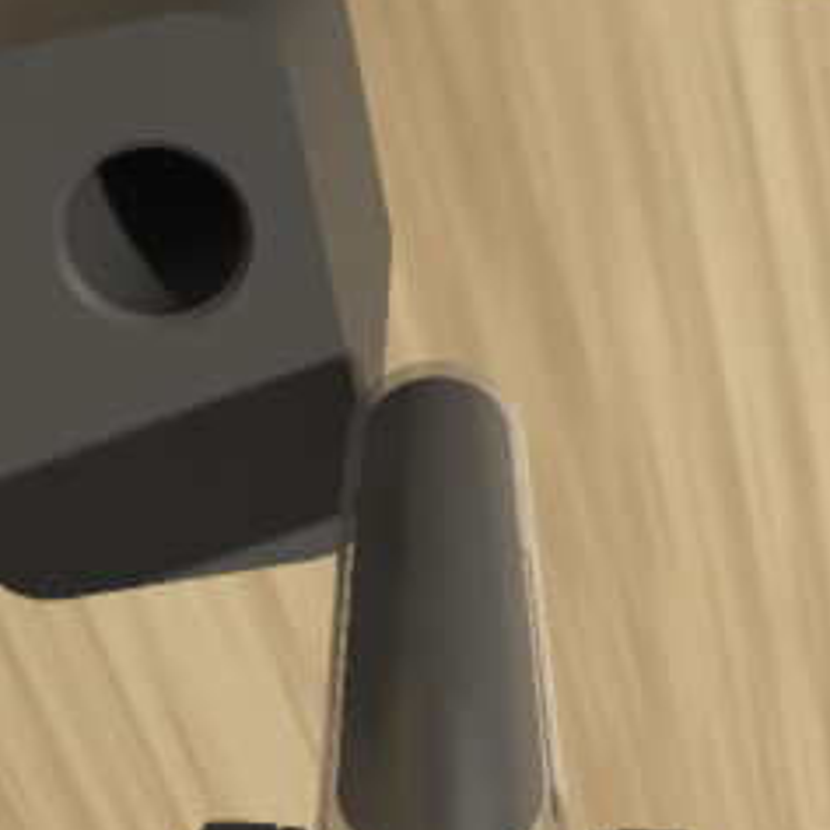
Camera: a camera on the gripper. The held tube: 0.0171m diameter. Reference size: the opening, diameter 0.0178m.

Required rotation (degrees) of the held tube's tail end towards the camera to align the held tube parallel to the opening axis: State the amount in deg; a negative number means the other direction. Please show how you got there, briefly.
Tip at x=436, y=435
50 mm back along its center line: x=440, y=765
If it were straight, that would be at x=437, y=765
The difference has a component of 0.5 px closer to the camera
At about 10.96 px/mm, that's 0.5 / 10.96 = 0.0 mm
Its tail end leans asin(0.0 / 50) = 0° that way
Answer: 0

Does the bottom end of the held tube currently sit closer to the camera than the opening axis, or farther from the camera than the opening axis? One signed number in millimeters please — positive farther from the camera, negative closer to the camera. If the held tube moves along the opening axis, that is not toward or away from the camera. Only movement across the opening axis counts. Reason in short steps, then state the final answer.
Tip at x=436, y=435, opening at x=151, y=237
Gap along the axis ≈ 6.6 mm
Pushed straight in, it lands at x=436, y=405
Its miss has a component of 115.4 px farther from the camera
Scale that way ≈ 9.25 px/mm
Offset = 115.4 / 9.25 = 12.5 mm
Answer: +12.5

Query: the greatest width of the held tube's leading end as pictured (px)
158

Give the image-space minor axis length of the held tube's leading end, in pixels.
139

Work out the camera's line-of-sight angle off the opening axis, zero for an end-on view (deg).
23

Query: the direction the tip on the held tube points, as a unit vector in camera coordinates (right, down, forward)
[-0.03, -0.60, 0.80]

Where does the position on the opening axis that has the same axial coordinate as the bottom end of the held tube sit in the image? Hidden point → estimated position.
x=140, y=262
